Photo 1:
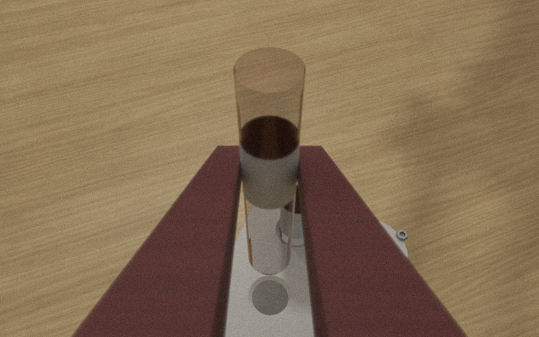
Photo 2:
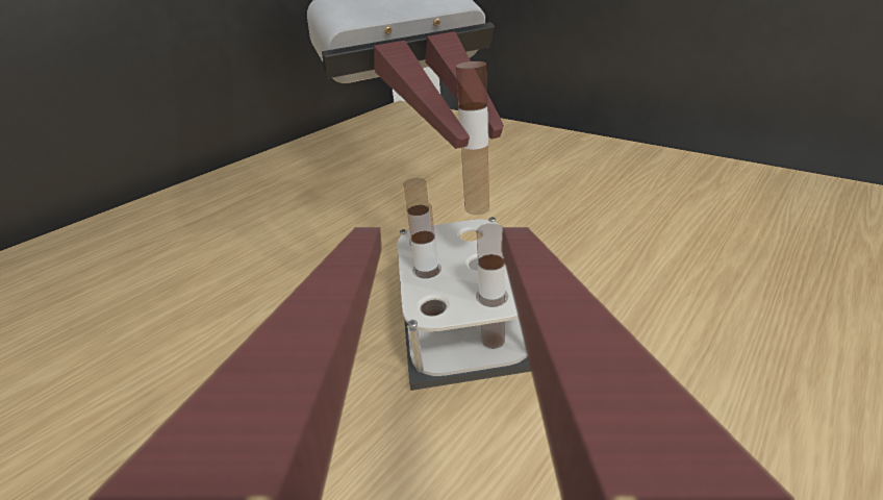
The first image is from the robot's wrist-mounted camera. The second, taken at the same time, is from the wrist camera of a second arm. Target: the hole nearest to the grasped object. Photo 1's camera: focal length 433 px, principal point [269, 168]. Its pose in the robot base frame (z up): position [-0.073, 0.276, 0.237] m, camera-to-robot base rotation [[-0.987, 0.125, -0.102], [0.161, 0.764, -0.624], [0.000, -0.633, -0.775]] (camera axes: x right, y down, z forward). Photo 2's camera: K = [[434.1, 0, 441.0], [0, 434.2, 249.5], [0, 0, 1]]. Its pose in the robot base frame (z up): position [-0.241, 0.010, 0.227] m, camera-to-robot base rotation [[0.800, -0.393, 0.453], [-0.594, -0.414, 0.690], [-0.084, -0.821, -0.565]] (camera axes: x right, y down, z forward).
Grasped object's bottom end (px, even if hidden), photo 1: [269, 256]
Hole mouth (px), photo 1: [270, 295]
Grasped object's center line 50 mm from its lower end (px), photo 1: [269, 173]
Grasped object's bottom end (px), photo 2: [477, 209]
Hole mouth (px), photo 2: [480, 261]
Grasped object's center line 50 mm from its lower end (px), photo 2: [474, 133]
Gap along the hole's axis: 40.7 mm
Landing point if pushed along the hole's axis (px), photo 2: [479, 260]
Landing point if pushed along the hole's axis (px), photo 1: [269, 299]

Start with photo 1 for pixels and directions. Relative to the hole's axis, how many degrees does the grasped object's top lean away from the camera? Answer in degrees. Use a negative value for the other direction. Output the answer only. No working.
0

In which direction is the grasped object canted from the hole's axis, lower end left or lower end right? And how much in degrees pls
0 deg

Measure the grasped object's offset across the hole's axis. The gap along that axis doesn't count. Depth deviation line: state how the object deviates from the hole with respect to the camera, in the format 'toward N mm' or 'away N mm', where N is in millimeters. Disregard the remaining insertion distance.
toward 1.6 mm

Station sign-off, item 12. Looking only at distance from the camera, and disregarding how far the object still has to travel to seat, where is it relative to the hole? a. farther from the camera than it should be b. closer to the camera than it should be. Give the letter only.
b
